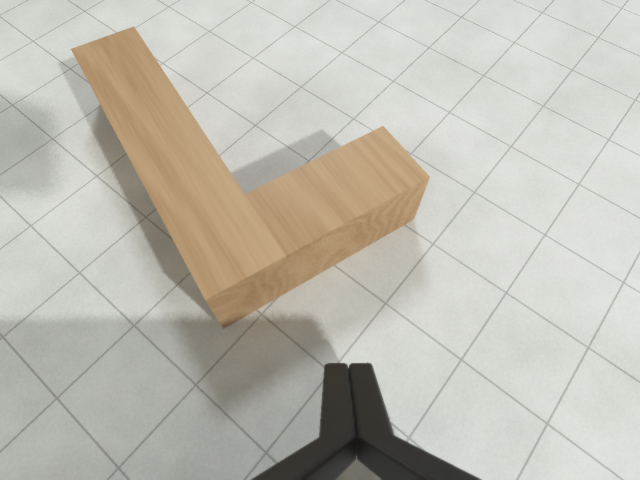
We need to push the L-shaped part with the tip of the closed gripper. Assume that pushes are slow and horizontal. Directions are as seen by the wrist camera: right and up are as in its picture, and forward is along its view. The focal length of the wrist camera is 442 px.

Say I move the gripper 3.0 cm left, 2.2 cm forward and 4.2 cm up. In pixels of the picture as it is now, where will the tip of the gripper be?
(262, 241)

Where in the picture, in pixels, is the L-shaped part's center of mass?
(222, 176)

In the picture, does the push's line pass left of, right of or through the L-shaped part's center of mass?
Through it

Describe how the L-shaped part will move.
It slides along with almost no turn.
